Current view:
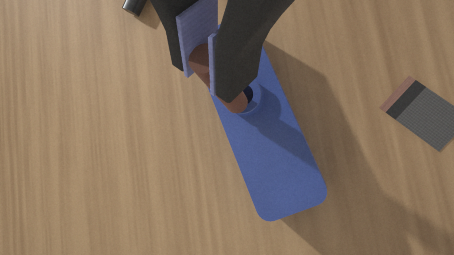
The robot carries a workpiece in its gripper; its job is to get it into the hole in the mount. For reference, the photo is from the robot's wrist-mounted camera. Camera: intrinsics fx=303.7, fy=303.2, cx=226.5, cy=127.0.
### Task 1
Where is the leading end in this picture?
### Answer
(236, 102)

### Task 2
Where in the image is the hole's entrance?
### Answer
(242, 94)

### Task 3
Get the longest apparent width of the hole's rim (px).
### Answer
22

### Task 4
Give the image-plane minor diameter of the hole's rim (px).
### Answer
21

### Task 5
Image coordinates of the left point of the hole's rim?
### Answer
(231, 95)

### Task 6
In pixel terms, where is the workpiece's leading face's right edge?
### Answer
(247, 102)

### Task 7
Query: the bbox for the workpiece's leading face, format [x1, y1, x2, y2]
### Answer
[226, 92, 247, 113]

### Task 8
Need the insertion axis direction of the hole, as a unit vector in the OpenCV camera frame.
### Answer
[0.30, 0.11, 0.95]

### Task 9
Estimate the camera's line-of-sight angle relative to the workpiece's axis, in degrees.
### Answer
22

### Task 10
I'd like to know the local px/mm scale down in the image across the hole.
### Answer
1.9

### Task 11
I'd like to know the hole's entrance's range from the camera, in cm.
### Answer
15.5 cm

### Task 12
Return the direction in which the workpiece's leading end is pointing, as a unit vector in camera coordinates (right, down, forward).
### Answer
[0.25, 0.22, 0.94]

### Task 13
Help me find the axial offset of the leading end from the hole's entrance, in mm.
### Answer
2.5

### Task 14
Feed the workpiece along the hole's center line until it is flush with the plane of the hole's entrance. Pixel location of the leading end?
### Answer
(238, 103)

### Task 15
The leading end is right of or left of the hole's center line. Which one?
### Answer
Left

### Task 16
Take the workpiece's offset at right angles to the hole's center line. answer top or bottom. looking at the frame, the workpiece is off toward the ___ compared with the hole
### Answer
bottom

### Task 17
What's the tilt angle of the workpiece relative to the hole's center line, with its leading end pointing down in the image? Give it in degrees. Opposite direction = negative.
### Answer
6

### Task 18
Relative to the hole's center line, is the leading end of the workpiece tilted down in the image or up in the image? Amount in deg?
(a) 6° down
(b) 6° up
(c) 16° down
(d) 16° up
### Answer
a

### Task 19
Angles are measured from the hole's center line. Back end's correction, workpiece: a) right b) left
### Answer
b

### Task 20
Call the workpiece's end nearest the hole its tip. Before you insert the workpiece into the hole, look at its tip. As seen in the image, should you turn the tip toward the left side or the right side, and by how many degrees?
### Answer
The right side, 3 degrees
